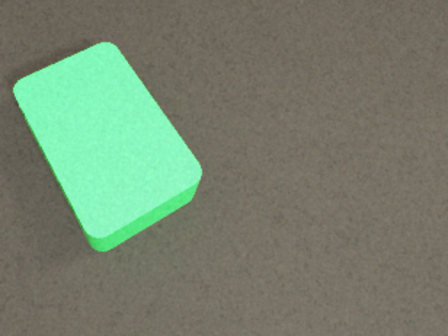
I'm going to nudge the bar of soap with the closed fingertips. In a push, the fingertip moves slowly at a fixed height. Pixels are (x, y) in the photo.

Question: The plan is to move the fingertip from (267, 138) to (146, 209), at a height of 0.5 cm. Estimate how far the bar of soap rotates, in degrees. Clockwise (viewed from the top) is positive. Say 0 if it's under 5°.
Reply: 30
